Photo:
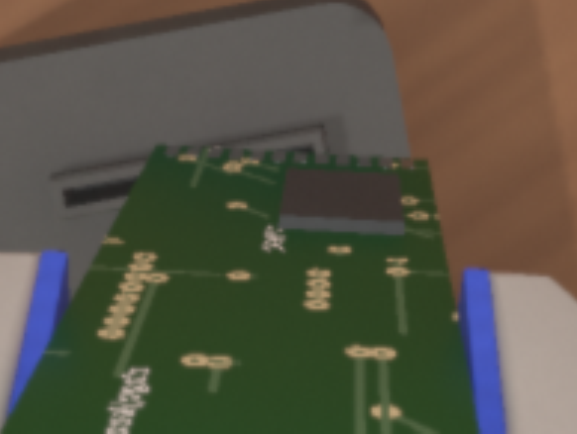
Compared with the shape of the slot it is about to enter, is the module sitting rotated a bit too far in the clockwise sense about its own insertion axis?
Yes

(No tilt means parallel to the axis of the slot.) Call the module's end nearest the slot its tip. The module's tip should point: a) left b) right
a

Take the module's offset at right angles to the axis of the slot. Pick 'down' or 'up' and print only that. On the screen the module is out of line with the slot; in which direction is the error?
up

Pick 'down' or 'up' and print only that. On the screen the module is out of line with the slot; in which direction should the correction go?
down

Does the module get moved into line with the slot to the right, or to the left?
left
